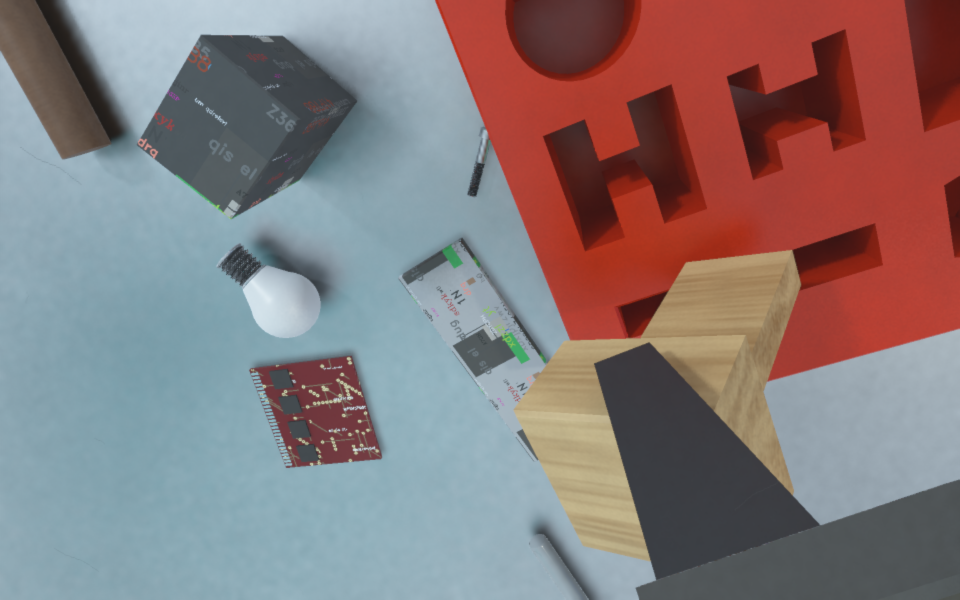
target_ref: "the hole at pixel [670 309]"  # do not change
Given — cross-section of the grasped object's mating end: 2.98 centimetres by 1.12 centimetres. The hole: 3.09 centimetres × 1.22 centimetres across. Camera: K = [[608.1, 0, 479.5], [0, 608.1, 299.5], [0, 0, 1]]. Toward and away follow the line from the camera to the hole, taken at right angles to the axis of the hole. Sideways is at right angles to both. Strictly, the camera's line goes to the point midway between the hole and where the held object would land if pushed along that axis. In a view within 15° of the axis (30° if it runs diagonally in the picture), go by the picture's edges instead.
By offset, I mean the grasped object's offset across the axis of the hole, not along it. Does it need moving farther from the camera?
Yes.

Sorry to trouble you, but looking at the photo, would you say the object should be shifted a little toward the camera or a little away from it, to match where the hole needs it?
away

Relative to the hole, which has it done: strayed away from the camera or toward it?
toward

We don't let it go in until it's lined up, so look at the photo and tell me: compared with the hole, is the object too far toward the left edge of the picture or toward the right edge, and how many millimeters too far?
Toward the right edge, 23.1 mm

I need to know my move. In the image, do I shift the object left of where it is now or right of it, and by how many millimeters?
Left of it, 23.1 mm

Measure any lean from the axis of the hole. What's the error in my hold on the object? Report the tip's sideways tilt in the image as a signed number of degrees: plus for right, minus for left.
30°

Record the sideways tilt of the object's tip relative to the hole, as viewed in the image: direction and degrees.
Right, 30°

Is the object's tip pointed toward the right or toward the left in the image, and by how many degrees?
Toward the right, 30°
